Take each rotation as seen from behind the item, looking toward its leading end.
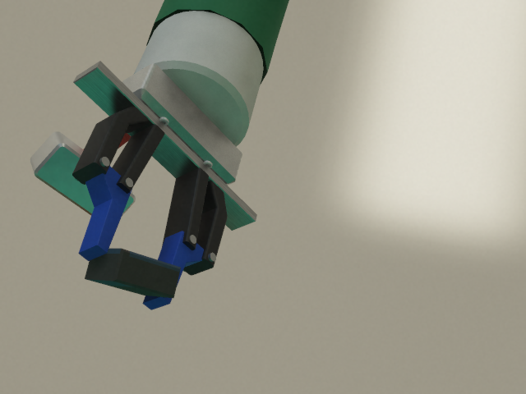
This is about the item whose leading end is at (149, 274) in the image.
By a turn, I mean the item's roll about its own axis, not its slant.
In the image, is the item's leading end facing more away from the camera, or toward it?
Toward

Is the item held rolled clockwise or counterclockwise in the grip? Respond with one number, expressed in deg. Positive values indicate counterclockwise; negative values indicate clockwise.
-20
